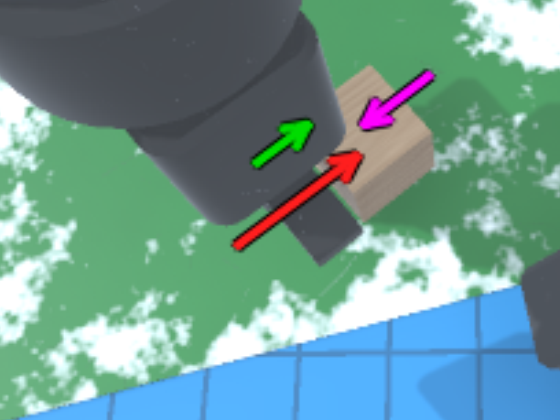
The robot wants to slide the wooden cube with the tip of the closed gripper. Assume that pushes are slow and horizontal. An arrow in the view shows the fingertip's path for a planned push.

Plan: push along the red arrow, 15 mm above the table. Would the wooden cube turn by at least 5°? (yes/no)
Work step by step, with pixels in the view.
The push goes from (237, 245) to (356, 156).
In the view, it goes mostly right.
The center of mass is at (366, 145).
The push's line passes through the center of mass.
Pushing right, through the center of mass, slides it with almost no turn.
Answer: no
